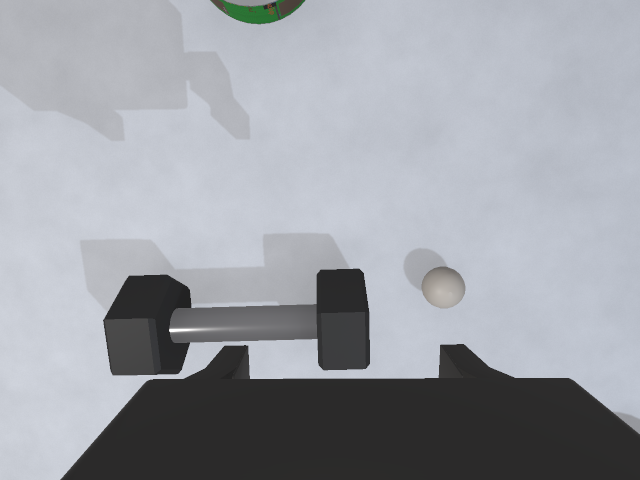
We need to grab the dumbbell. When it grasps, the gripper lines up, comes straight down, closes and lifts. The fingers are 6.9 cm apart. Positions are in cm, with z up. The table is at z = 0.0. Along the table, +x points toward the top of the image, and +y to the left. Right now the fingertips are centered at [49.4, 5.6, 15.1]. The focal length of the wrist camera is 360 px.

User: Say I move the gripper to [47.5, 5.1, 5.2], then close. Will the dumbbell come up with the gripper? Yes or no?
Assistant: No
